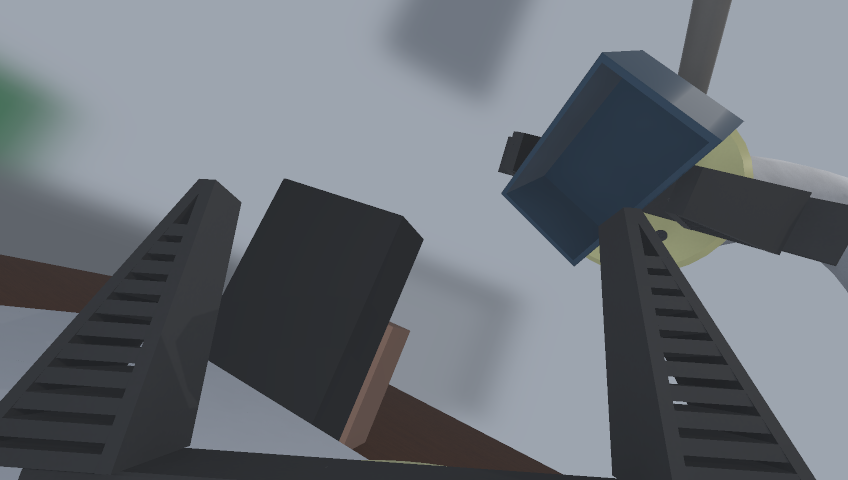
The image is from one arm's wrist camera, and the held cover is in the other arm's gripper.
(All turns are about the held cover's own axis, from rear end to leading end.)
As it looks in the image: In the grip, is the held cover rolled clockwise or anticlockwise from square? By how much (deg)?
Clockwise, 29°
